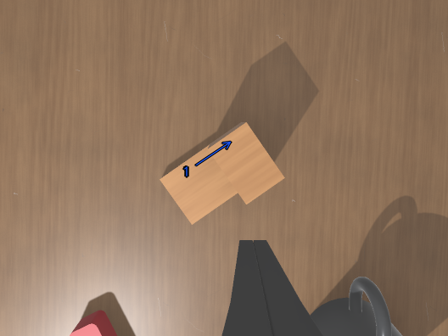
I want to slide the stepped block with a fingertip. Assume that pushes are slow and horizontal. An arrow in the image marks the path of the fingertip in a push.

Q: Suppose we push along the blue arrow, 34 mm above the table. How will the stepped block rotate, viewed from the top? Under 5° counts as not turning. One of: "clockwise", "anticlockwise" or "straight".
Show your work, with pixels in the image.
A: The push goes from (196, 165) to (230, 142).
In the image, it goes mostly right.
The center of mass is at (233, 164).
The push's line passes above the center of mass.
Pushing right, above the center of mass, turns it clockwise.
Answer: clockwise
